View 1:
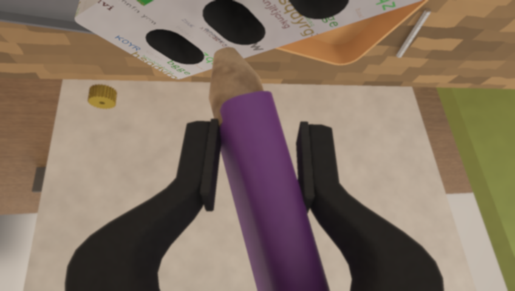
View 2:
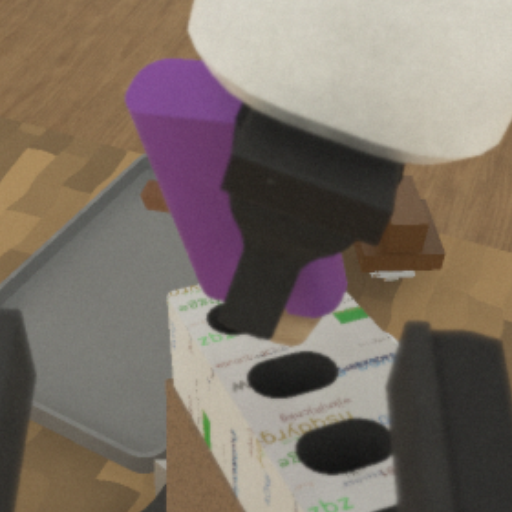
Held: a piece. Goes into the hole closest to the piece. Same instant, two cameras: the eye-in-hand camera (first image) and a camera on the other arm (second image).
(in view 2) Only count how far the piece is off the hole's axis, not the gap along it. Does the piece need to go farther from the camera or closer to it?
Closer to the camera, by 3 mm.
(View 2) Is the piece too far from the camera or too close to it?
Too far from the camera, by 3 mm.
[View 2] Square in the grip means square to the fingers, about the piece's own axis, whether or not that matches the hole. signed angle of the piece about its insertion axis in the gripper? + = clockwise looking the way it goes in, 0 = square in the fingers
+14°
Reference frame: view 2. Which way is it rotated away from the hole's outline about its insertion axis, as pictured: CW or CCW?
CW
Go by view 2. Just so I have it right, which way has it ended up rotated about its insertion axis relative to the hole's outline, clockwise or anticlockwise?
Clockwise
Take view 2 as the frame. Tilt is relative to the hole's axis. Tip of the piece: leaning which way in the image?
Right
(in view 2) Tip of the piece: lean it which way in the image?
Left
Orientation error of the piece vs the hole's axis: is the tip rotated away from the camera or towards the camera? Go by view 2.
Away
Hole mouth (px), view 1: (235, 24)
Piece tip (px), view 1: (224, 55)
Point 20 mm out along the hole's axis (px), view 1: (228, 86)
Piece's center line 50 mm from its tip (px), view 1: (272, 227)
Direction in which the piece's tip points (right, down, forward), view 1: [-0.27, -0.95, 0.14]
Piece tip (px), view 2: (287, 332)
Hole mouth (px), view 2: (292, 374)
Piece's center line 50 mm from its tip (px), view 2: (236, 165)
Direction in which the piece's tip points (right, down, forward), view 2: [0.25, 0.52, 0.82]
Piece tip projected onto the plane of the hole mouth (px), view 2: (286, 366)
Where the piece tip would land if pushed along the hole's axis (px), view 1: (227, 28)
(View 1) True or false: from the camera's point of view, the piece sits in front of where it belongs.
False
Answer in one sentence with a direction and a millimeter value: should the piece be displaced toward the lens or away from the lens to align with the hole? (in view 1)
It should be displaced 2 mm toward the lens.
